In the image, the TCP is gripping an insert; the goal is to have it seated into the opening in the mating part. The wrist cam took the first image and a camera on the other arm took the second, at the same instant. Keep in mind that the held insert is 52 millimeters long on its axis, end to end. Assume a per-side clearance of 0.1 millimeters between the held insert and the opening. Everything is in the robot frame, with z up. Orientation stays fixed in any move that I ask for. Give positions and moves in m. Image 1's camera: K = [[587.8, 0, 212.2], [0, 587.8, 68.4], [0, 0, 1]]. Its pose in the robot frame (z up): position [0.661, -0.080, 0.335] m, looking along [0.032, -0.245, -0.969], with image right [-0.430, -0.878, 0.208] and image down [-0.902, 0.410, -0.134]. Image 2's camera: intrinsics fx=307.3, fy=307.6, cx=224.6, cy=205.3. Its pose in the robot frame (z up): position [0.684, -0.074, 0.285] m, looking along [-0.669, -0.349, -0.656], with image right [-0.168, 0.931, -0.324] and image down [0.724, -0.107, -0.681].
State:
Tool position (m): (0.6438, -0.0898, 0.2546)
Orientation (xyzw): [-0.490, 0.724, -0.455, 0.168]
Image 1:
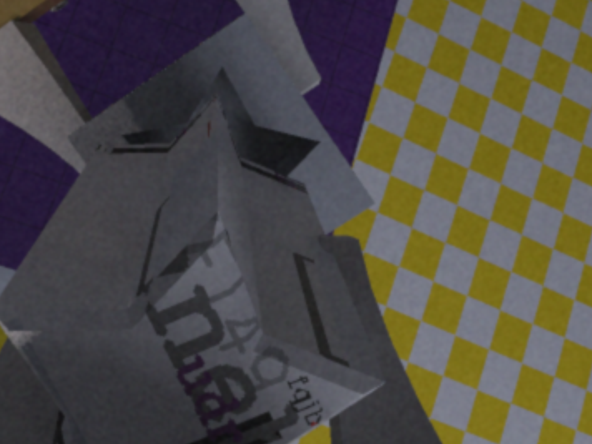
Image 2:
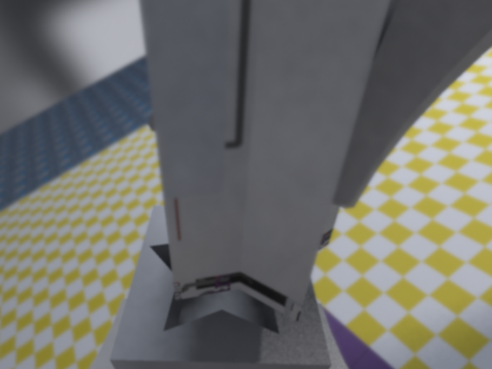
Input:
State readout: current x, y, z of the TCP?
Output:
(0.6438, -0.0898, 0.2546)

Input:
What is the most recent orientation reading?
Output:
[-0.490, 0.724, -0.455, 0.168]

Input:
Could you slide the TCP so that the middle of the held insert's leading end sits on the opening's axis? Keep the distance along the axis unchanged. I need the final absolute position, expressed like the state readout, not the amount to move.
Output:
(0.6447, -0.0943, 0.2563)
